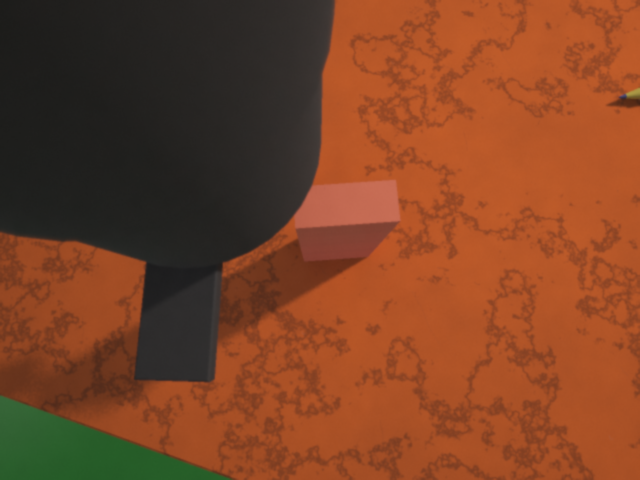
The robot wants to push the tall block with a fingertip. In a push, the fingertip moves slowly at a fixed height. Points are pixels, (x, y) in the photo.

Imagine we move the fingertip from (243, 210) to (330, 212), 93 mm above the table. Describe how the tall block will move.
It starts to tip over.
